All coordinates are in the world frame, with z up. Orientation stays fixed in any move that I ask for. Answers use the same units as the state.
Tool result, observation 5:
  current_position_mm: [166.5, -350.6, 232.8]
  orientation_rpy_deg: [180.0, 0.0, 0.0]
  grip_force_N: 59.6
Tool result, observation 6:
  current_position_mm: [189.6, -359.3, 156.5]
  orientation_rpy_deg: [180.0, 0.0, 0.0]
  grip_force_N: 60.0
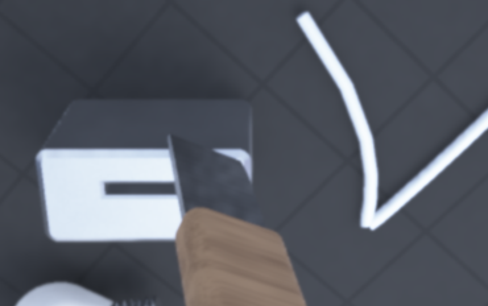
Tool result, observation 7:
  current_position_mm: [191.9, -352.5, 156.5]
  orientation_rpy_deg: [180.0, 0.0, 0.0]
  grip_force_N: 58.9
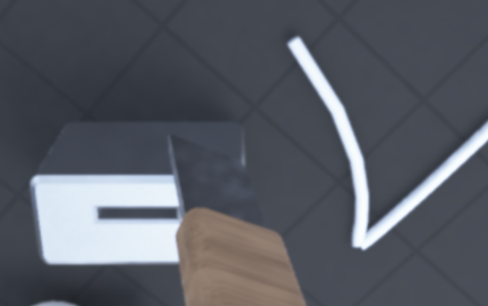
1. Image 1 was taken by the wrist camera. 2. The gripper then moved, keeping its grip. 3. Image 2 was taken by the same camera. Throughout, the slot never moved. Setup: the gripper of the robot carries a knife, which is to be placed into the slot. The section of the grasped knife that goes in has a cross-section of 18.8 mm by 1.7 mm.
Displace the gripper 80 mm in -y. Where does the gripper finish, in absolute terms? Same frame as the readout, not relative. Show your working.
Now at [191.9, -352.5, 156.5]
Move by [0.0, -80.0, 0.0]
x: 191.9 + 0.0 = 191.9
y: -352.5 - 80.0 = -432.5
z: 156.5 + 0.0 = 156.5
Answer: [191.9, -432.5, 156.5]
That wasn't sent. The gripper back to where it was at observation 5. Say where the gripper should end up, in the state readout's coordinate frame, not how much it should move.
[166.5, -350.6, 232.8]
